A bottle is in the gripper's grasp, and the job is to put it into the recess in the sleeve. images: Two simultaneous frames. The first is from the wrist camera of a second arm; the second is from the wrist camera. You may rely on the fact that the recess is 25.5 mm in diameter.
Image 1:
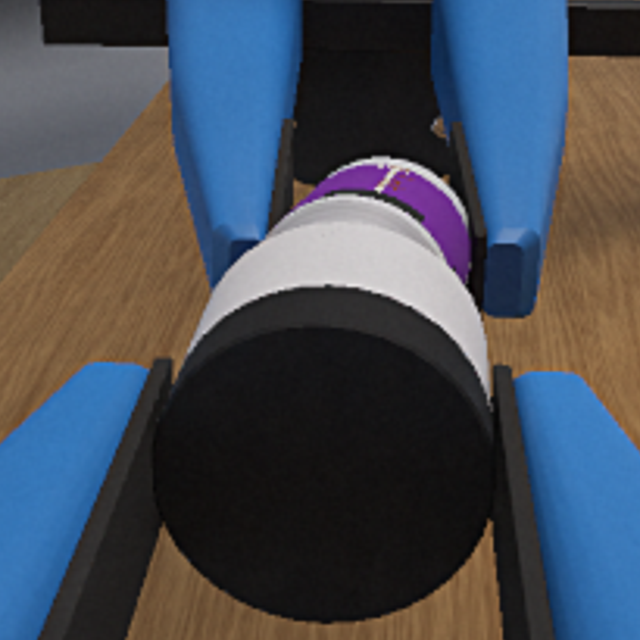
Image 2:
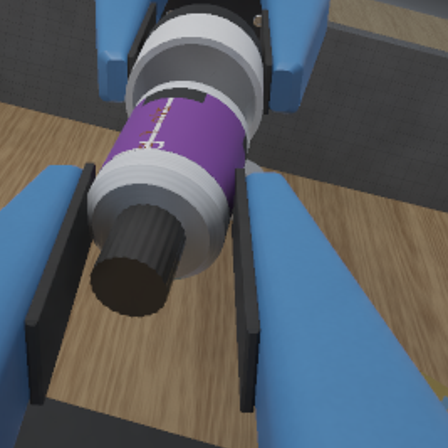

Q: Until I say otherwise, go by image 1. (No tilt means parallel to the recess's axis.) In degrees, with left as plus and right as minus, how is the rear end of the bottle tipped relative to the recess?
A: -7°
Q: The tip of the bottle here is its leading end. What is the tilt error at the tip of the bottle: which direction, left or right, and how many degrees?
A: Left, 7°
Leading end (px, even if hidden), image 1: (343, 308)
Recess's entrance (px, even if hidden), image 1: (342, 359)
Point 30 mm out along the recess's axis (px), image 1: (359, 253)
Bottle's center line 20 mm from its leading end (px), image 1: (373, 263)
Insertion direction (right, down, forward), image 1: [-0.04, 0.39, -0.92]
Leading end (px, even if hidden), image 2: (191, 129)
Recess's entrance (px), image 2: (193, 103)
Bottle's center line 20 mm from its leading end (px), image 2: (166, 191)
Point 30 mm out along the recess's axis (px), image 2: (178, 174)
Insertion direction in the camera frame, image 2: [0.07, -0.44, 0.90]
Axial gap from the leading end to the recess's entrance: 0.0127 m
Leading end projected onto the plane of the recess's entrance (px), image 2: (197, 103)
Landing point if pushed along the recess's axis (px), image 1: (335, 358)
